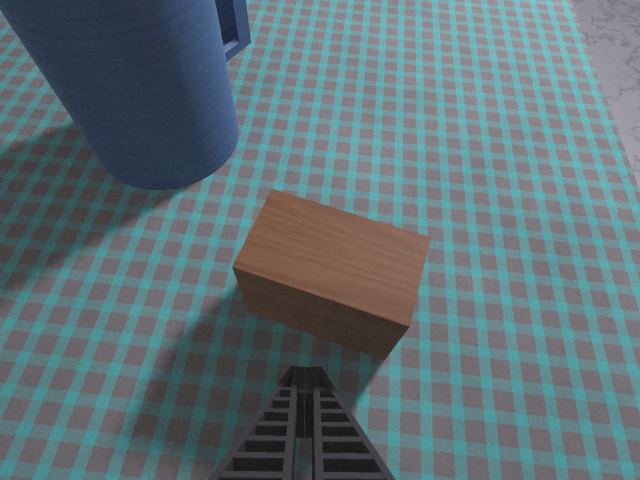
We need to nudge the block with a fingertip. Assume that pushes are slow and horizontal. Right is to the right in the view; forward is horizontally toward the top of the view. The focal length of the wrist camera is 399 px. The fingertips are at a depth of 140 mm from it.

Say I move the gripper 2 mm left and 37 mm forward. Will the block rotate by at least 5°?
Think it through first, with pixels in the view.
The push goes from (305, 387) to (303, 288).
In the view, it goes mostly up.
The center of mass is at (330, 278). Projected to the push's height, it's at (328, 293).
The push's line passes left of the center of mass.
Pushing up, left of the center of mass, turns it clockwise.
Answer: Yes.

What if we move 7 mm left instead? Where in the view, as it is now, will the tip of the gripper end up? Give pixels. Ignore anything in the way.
(284, 386)

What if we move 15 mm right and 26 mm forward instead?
(345, 317)
